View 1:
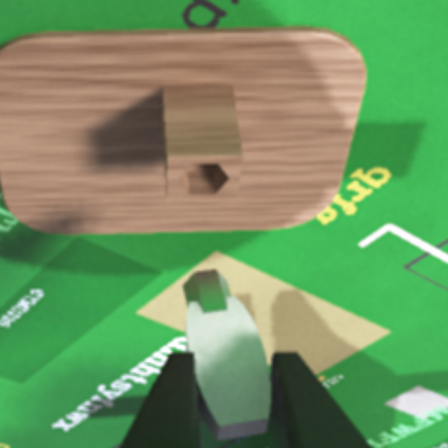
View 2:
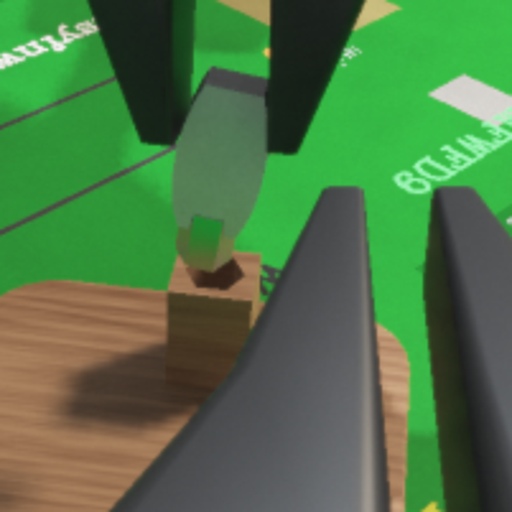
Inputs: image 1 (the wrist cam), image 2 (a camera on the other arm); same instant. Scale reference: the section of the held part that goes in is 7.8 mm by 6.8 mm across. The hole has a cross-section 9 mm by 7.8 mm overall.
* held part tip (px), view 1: [204, 281]
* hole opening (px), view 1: [203, 179]
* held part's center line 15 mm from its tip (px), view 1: [223, 356]
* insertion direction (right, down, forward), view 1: [-0.03, -0.78, 0.63]
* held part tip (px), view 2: [202, 254]
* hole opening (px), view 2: [215, 272]
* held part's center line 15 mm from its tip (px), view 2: [220, 164]
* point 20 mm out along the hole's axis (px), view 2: [218, 157]
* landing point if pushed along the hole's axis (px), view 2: [200, 326]
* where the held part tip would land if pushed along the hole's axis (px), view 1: [199, 225]
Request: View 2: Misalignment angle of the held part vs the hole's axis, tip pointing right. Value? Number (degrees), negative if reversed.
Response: -8
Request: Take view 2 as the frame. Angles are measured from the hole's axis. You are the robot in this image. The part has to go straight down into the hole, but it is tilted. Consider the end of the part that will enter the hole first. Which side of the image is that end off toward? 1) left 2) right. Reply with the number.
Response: 1
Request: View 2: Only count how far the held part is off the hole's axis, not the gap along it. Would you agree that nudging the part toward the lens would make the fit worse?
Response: Yes
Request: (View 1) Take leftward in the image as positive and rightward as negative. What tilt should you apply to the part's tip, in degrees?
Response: -8°
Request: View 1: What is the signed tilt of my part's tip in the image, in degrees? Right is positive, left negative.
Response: -8°
